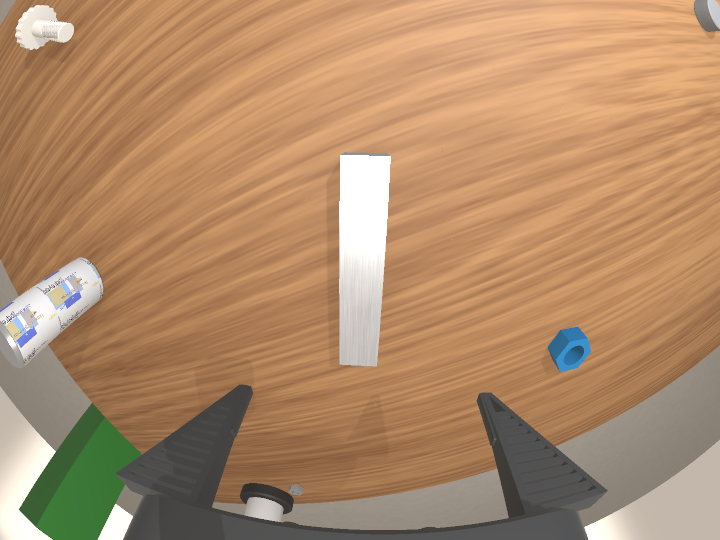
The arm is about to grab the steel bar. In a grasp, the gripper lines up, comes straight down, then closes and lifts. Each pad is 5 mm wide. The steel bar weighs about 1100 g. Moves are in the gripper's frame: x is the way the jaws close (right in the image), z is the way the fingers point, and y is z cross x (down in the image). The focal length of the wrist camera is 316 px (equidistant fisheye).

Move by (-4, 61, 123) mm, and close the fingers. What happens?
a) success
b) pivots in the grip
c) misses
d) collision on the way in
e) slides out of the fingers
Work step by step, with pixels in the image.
Open fingertips: (303, 336) and (420, 340)
Their height above the table: 4 mm
Way in: clear.
The fingers overlap it by 26 mm from their tips.
Width at the pads: 29 mm
Once gripped, the pads press on it head-on.
Weight: about 1100 g
Center of mass: (362, 267), 72 mm horizontally from the middle of where it's gripped
That's more twist than the pads can resist.
Answer: b

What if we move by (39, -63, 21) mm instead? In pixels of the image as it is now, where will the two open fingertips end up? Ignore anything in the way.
(340, 241) and (570, 251)

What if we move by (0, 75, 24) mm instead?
(286, 440) and (440, 445)

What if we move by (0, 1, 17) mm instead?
(262, 367) and (468, 374)

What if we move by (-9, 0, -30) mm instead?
(211, 437) and (473, 453)

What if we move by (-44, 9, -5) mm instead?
(174, 396) and (379, 420)

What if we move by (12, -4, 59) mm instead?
(300, 313) and (471, 317)

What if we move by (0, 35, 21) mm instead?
(275, 406) and (453, 412)

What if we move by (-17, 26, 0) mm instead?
(232, 419) and (432, 433)
